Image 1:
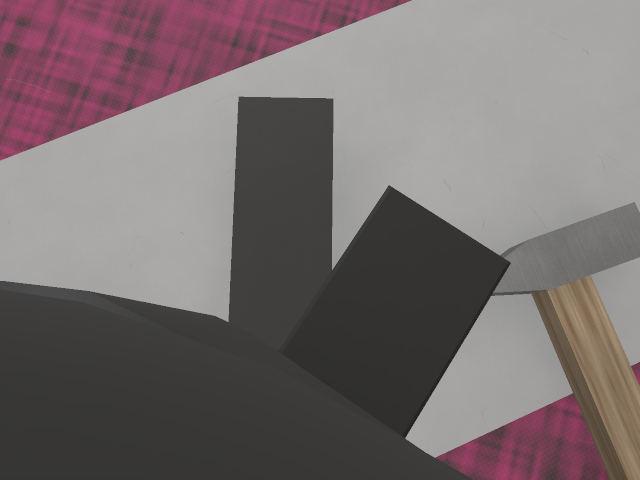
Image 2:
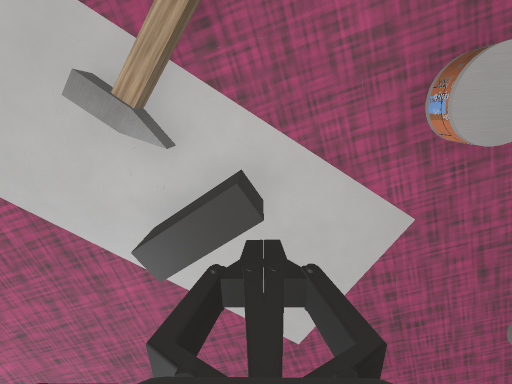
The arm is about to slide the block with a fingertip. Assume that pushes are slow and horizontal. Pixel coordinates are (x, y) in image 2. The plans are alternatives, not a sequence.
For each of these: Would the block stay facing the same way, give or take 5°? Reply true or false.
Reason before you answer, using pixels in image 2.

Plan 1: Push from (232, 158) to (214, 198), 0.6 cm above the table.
Center of mass: (201, 224)
The line of the push goes through the center of mass.
The fingertip meets that side 60° from head-on, so it slides along it, and the force ends up left of the center of mass.
That turns it clockwise.
Answer: false

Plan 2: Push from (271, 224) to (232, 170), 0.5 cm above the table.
Center of mass: (201, 224)
Looking along the push, its line passes 5.7 cm right of the center of mass.
Pushing on the right turns it counterclockwise.
Answer: false
